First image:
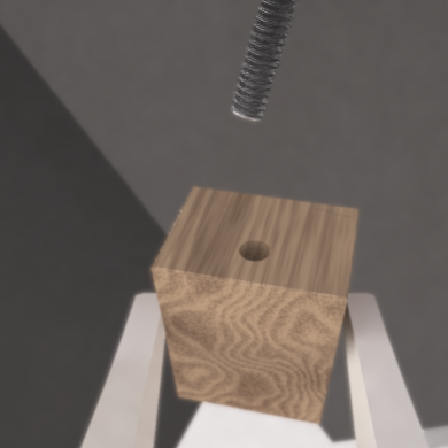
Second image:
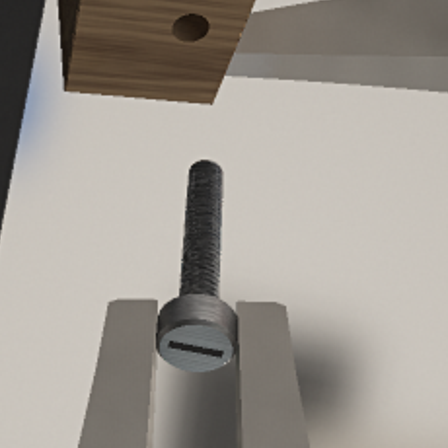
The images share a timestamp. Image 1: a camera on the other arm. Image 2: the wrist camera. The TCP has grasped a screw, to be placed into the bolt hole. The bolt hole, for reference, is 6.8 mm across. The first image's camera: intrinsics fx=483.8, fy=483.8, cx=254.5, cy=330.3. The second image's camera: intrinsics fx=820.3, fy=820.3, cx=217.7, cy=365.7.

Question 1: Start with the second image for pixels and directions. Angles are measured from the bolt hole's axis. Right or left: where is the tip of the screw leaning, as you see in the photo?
right
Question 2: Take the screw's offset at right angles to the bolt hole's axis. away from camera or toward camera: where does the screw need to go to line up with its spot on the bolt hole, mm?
toward camera, 1.6 mm
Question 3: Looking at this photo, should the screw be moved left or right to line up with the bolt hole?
It should be moved right.
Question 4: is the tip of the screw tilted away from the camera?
yes
